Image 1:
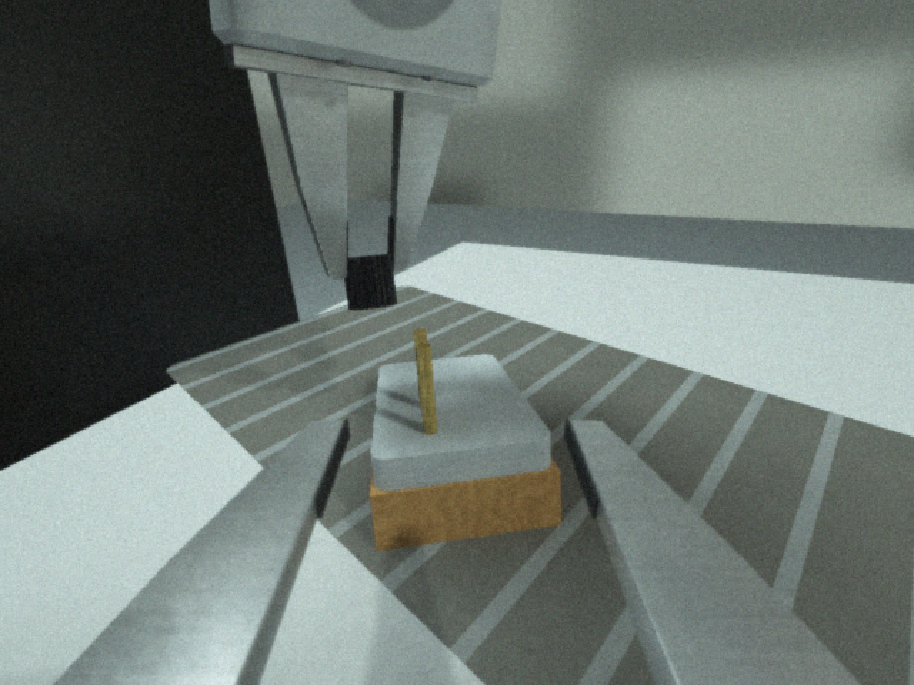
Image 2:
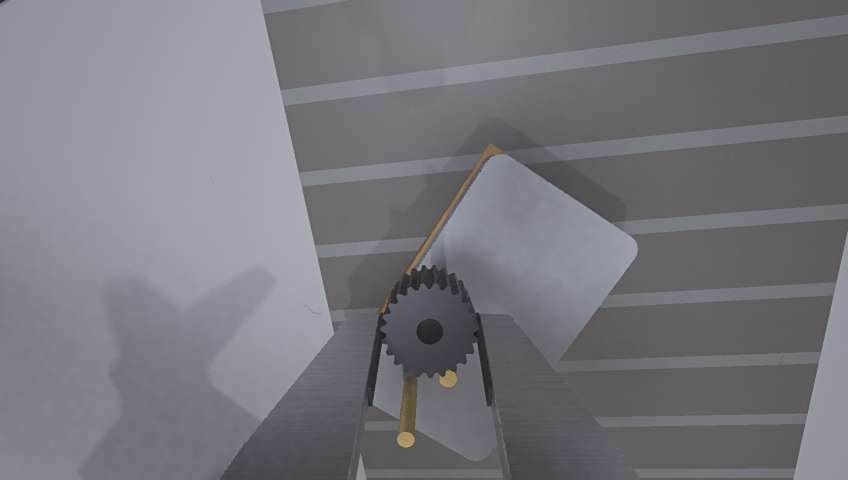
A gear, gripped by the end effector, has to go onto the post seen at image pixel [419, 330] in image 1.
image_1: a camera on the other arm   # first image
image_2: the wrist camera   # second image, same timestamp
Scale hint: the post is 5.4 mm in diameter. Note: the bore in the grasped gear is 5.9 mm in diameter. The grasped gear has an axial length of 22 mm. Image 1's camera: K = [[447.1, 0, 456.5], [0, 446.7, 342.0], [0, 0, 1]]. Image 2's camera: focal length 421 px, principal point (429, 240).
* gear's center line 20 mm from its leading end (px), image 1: (366, 260)
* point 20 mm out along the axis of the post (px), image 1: (415, 282)
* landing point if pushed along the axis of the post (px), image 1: (375, 324)
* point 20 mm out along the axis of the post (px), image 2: (451, 418)
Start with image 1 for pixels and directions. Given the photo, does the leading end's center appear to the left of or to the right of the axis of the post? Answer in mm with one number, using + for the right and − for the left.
-19
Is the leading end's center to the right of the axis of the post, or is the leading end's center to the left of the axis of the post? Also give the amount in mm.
left, 19 mm
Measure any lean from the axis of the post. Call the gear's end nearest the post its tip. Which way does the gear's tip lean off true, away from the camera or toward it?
Toward
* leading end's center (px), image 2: (429, 303)
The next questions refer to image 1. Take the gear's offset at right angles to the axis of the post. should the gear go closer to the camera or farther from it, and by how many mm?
closer to the camera, 20 mm
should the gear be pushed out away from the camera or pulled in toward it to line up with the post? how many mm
pulled in toward the camera, 20 mm
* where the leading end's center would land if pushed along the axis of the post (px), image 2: (429, 294)
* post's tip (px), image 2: (448, 379)
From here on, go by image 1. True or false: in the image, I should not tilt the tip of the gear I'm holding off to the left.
False
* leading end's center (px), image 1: (373, 306)
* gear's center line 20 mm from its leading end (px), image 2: (429, 328)
